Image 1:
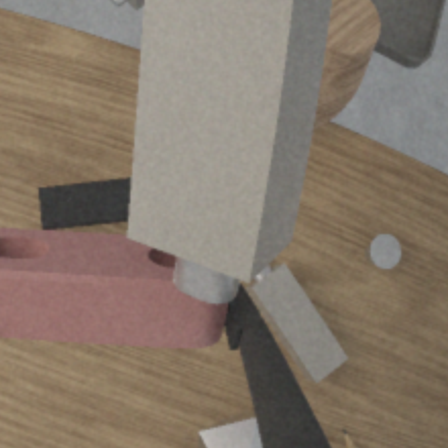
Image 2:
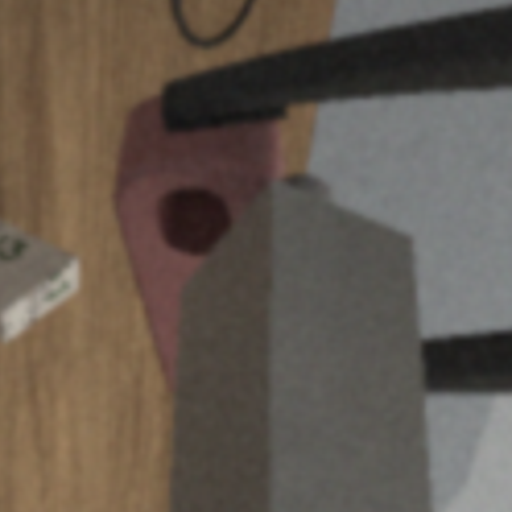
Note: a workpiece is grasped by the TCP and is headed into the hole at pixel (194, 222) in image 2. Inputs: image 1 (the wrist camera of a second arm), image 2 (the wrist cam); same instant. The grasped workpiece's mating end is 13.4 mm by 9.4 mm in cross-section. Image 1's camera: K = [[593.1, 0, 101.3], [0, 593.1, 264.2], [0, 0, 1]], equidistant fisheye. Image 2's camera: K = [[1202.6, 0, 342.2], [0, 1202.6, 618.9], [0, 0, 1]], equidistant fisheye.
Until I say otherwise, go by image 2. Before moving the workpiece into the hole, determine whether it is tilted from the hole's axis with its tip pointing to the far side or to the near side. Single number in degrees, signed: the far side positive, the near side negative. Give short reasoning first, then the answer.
Tip at [293, 203]
30 mm back along its center line: [294, 377]
If it were straight, that would be at [287, 376]
The difference has a component of 0.7 px to the far side
At about 4.63 px/mm, that's 0.7 / 4.63 = 0.2 mm
Its tail end leans asin(0.2 / 30) = 0° that way
=> 0

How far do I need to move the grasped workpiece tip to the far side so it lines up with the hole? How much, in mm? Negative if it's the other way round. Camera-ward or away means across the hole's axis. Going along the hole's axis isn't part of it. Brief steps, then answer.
Image 2: tip at [293, 203], hole at [194, 222]
Image 1: tip at [204, 288], hole at [180, 257]
Let g be the gap along the axis, d the offset away from image 2's camera, and s the offset to the right in image 2
s ≈ 13.8 mm
In image 2 it looks -4.0 mm out along the axis: 0.74 g + 0.68 d - 0.04 s = -4.0
In image 1 it looks 5.7 mm across the axis (right is positive): -1.0 d = 5.7
Solving: g = 0.6 mm, d = -5.7 mm
=> 5.7

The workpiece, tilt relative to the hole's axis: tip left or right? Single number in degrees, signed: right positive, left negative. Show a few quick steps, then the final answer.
Tip at [293, 203]
30 mm back along its center line: [294, 377]
If it were straight, that would be at [287, 376]
The difference has a component of 6.6 px right
At about 7.97 px/mm, that's 6.6 / 7.97 = 0.8 mm
Its tail end leans asin(0.8 / 30) = 2° that way, so its tip points left
=> -2

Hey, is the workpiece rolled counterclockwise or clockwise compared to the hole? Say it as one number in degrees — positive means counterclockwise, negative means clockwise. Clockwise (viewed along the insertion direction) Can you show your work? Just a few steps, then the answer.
Across its tip, its midline runs from [266, 192] to [320, 214]
Matched to the hole, that would run from [261, 205] to [325, 202]
So it's rolled about 36° clockwise
=> -36

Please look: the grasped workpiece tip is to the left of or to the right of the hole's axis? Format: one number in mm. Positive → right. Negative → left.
13.8

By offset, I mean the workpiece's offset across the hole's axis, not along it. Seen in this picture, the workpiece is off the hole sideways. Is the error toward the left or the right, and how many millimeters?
Toward the right, 13.8 mm

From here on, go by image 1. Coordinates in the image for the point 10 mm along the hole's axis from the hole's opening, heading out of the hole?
[185, 215]

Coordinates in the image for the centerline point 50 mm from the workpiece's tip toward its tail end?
[238, 33]

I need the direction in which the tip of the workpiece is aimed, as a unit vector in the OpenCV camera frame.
[-0.05, 0.87, 0.48]

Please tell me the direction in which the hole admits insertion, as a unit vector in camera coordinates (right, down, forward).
[-0.06, 0.89, 0.46]

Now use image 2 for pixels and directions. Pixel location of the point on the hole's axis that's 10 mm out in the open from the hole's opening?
[189, 274]

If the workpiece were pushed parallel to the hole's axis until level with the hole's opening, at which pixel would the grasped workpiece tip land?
[293, 200]

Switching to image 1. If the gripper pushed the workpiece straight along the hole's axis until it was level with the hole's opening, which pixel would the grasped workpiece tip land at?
[204, 291]
